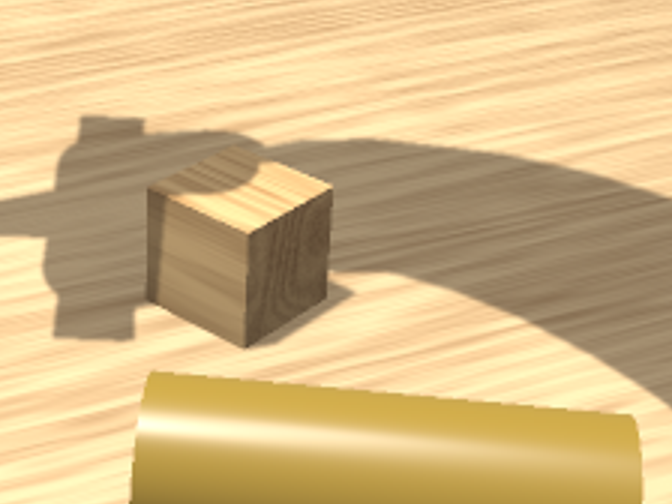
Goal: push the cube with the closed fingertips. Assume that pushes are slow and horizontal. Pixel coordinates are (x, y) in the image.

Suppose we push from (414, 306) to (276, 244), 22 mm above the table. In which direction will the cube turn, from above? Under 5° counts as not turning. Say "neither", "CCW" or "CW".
neither

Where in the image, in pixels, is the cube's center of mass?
(238, 244)

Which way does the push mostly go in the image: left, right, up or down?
left
